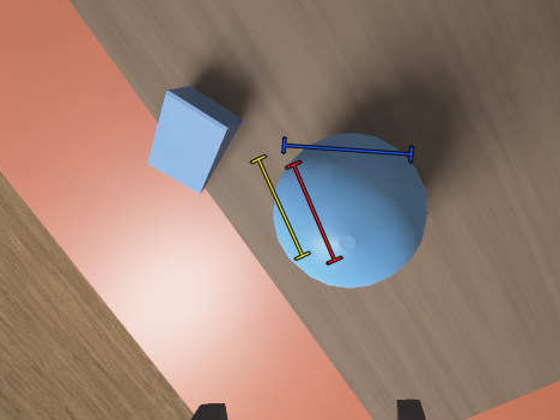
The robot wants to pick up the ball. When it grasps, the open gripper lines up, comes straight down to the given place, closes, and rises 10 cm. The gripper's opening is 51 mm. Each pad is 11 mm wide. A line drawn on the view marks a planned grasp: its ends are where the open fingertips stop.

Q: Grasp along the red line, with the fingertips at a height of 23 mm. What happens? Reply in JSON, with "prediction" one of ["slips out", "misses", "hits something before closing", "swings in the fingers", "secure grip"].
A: {"prediction": "hits something before closing"}
